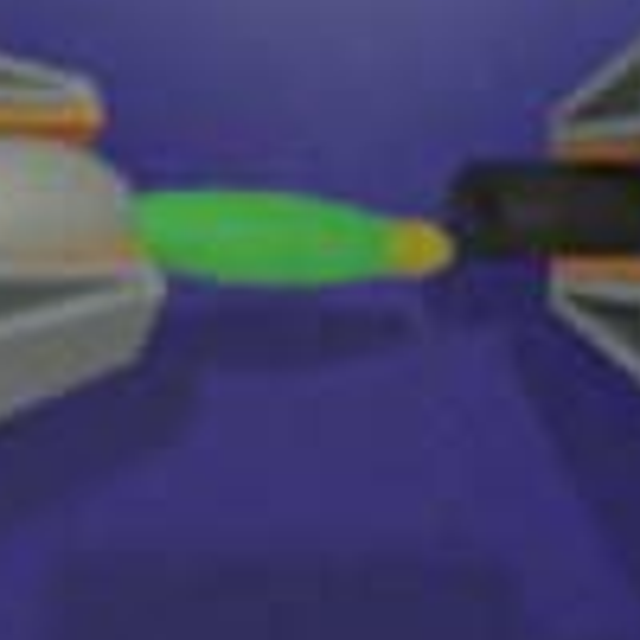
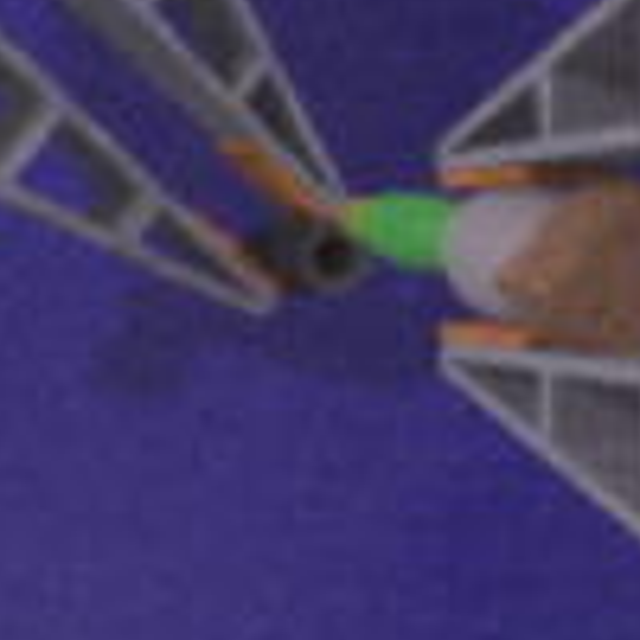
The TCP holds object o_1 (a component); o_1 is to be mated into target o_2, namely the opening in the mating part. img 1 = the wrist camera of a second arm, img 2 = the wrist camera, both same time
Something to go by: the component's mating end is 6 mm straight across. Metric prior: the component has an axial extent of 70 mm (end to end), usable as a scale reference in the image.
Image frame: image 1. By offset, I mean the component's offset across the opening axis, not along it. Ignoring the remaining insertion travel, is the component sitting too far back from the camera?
No.
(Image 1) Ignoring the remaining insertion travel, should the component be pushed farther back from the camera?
Yes.
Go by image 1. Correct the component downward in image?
No
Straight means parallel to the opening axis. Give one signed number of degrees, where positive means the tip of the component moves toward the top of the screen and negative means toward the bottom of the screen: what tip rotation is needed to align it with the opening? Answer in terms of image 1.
5
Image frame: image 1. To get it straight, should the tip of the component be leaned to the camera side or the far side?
Lean it 4° to the far side.
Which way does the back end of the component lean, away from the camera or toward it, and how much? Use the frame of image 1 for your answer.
Away from the camera, 4 degrees.
